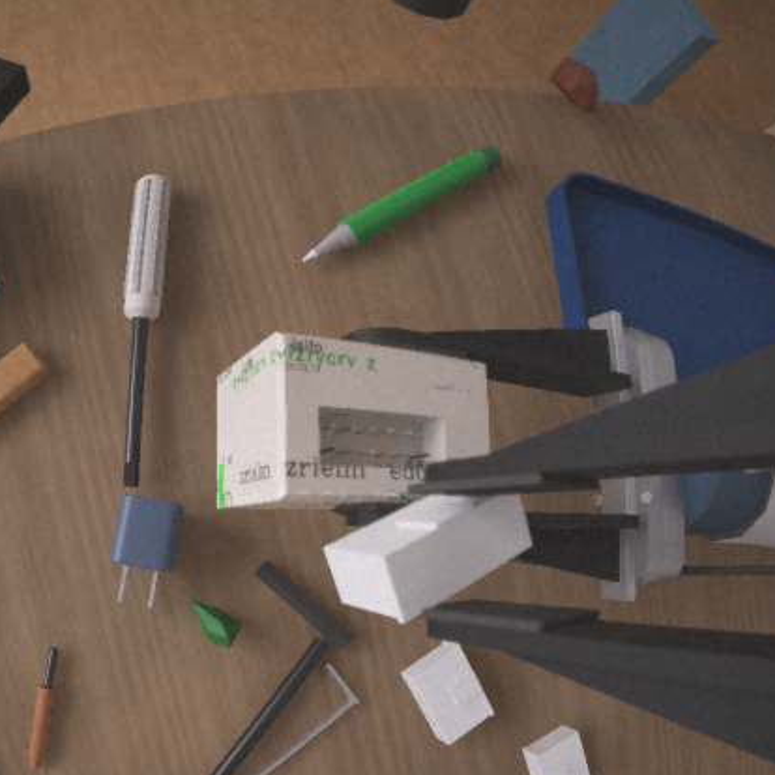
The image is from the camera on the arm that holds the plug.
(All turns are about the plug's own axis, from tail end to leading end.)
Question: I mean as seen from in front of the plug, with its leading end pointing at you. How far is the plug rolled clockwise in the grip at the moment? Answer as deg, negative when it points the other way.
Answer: 22
